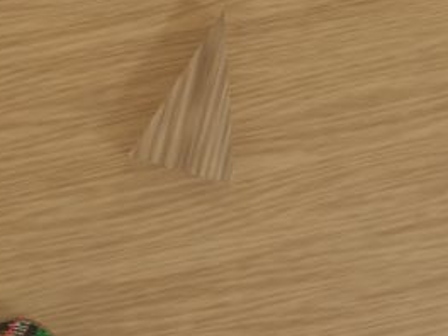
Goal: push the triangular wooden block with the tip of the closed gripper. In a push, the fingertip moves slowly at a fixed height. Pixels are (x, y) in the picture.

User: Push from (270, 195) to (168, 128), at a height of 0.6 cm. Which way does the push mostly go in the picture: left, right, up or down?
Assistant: left

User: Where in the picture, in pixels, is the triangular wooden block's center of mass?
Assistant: (194, 116)

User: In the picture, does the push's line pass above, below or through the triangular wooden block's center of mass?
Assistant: Below it

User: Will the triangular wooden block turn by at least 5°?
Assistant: Yes
